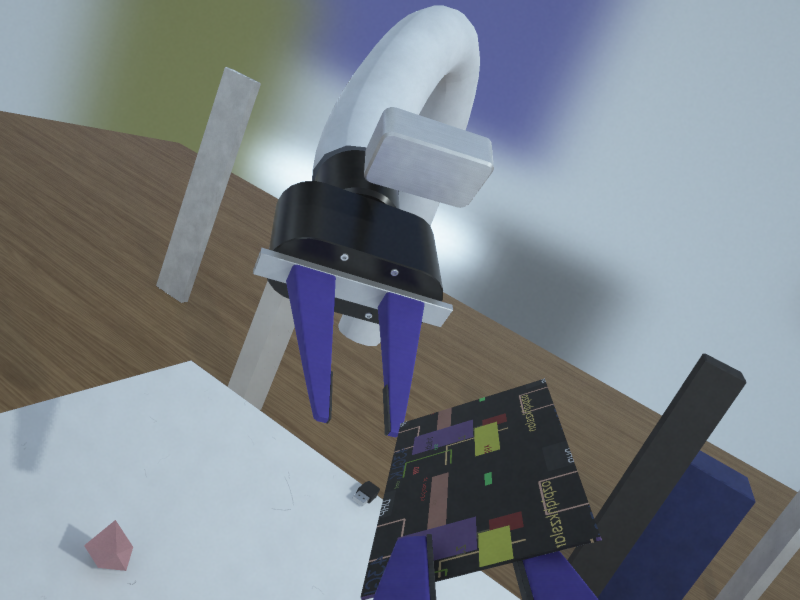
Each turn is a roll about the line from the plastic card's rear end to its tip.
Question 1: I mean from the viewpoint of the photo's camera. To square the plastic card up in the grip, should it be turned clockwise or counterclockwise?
Clockwise
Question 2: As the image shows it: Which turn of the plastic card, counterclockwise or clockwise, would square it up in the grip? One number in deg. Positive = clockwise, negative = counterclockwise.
17
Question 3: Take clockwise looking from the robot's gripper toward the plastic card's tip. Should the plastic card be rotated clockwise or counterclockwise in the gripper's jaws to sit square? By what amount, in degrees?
Clockwise, 17°
